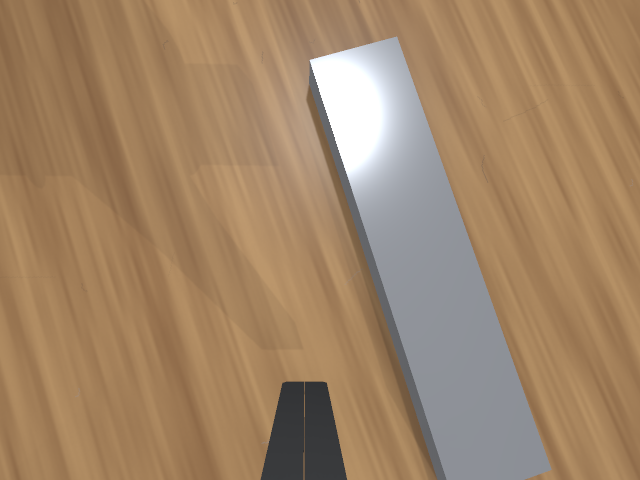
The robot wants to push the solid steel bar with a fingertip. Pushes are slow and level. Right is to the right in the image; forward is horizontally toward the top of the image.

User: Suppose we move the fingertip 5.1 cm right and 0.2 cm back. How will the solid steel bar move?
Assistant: It slides, and turns counterclockwise by about 15° (seen from above).

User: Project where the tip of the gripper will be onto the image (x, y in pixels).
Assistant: [469, 390]
